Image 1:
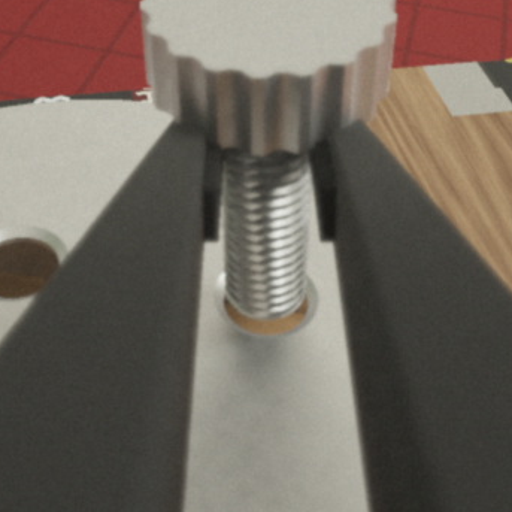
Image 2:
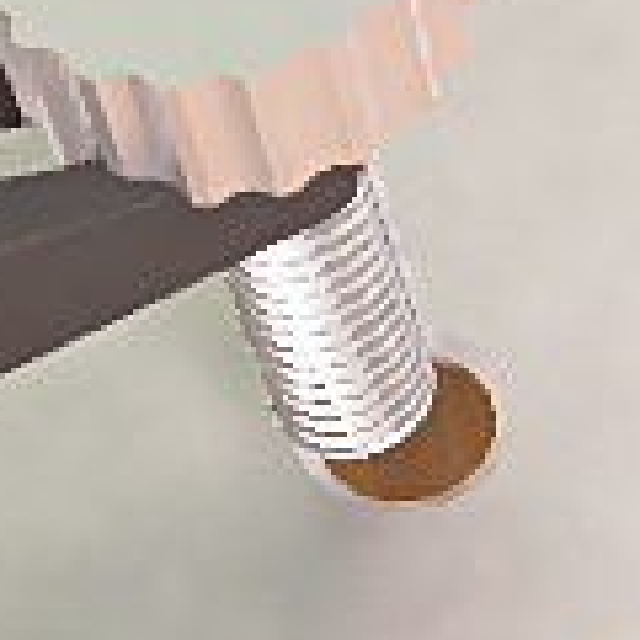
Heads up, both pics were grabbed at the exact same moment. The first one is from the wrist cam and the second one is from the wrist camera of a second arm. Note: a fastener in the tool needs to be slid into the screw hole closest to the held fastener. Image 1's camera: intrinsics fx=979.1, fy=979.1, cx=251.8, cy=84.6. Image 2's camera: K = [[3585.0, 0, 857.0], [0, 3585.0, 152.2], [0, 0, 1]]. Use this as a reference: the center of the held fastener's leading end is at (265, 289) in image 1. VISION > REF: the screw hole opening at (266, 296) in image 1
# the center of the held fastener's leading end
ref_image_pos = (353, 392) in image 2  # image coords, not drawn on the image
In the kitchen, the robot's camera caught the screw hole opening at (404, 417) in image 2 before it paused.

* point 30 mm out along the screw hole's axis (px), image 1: (276, 183)
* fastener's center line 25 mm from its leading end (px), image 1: (266, 197)
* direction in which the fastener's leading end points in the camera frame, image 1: [0.00, 0.78, 0.62]
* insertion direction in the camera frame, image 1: [-0.05, 0.81, 0.58]
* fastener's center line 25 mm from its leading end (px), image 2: (304, 228)
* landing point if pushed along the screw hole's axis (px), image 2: (360, 432)
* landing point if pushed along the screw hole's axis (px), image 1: (263, 313)

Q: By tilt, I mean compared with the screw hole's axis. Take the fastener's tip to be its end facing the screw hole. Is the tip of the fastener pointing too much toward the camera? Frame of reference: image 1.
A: No

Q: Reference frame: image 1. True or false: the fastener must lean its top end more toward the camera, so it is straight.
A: False

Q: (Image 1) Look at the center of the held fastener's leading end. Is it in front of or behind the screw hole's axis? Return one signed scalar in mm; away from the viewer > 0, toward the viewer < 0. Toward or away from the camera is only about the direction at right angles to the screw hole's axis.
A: -4.4

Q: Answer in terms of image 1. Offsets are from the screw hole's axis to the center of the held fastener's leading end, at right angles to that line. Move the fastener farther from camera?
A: Yes

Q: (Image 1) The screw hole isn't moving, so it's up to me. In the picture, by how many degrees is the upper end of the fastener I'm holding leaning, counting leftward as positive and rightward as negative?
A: 3°
